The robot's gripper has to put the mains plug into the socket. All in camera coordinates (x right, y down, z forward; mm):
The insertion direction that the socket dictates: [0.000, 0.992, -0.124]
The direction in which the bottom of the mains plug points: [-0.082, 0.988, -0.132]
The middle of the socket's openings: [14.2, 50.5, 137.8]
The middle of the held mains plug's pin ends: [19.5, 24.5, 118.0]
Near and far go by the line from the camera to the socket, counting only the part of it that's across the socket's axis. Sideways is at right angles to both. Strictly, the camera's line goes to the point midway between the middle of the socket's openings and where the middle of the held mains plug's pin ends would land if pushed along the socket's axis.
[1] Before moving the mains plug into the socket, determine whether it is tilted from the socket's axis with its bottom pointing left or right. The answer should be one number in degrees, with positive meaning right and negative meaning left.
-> -5
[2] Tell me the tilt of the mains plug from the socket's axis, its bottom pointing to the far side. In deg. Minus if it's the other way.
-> -1
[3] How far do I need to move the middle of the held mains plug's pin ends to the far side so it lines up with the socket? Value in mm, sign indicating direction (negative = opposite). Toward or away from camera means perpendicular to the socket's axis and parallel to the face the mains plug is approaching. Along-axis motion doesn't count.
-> 22
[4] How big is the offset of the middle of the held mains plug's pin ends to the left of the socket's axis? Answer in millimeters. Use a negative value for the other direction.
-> -8
